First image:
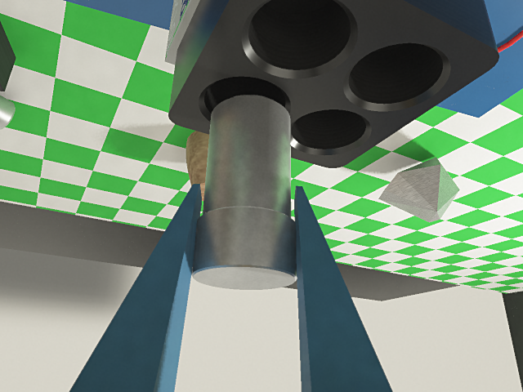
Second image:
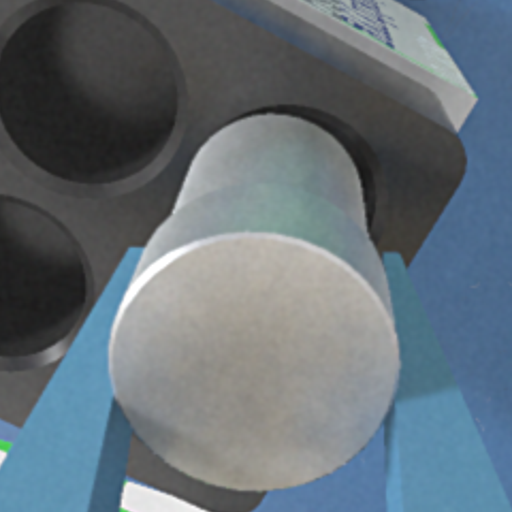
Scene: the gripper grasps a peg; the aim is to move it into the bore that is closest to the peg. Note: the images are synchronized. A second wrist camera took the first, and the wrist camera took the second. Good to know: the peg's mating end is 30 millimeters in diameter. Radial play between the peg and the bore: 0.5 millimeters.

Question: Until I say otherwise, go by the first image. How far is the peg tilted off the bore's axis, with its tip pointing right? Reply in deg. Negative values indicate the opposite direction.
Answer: 0
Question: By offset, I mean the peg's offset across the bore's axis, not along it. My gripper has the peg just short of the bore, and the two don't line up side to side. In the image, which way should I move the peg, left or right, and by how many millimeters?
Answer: Left, 2.5 mm
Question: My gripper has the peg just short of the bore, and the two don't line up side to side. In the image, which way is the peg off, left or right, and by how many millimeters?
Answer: Right, 2.5 mm
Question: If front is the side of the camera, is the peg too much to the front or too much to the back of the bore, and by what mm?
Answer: Too much to the back, 1.7 mm.
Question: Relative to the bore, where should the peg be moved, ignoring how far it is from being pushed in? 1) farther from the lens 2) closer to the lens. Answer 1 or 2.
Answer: 2
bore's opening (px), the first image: [244, 107]
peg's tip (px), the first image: [250, 116]
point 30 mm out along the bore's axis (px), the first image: [241, 178]
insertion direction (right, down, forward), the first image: [0.02, -0.91, 0.41]
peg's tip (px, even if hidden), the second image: [273, 198]
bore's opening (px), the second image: [287, 203]
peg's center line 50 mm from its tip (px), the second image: [259, 323]
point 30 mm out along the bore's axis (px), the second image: [282, 269]
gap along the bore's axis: 2.6 mm
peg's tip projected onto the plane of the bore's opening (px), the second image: [274, 193]
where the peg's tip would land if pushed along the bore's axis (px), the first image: [251, 110]
